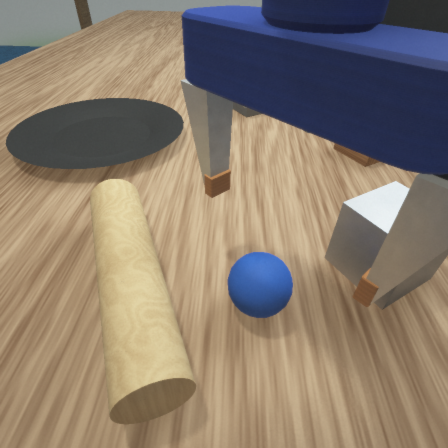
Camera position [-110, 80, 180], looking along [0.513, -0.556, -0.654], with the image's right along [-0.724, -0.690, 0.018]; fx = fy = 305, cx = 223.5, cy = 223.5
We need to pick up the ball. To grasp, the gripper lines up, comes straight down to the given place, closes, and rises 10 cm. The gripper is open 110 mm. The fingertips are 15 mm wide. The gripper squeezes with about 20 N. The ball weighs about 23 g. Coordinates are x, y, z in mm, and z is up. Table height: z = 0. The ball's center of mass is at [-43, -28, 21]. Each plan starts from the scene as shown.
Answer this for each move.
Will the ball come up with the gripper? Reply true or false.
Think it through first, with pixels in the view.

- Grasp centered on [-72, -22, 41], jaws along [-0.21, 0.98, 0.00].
Open fingertips: [251, 387] and [327, 238]
Their height above the table: 41 mm
Way in: clear.
Between the pads: nothing. They close 13 mm short of it.
Answer: false

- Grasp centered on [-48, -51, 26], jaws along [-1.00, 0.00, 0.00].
Open fingertips: [227, 225] and [366, 313]
Their height above the table: 26 mm
Way in: clear.
The fingers overlap it by 9 mm from their tips.
They only catch its edge, so the first finger pushes it aside.
Answer: false
